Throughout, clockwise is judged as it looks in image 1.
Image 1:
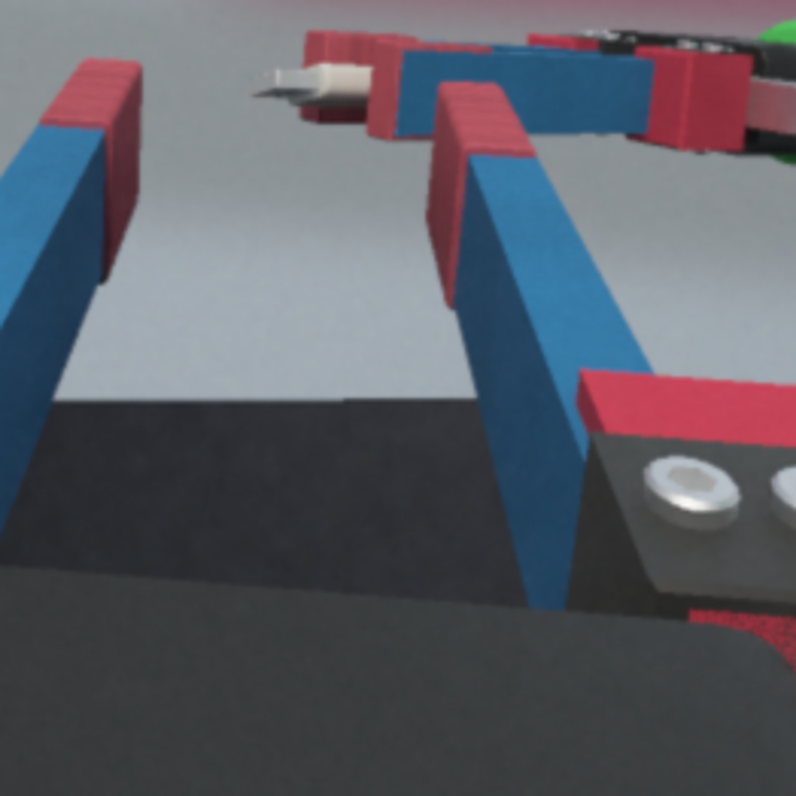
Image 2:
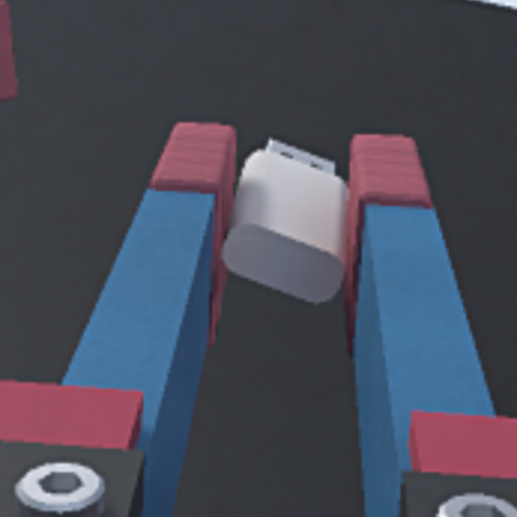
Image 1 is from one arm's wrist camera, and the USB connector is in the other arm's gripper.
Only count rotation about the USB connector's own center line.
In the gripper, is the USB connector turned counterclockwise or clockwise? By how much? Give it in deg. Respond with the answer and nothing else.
17 deg counterclockwise
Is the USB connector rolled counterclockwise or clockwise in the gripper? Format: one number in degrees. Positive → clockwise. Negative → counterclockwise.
-17
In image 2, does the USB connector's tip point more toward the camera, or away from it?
away
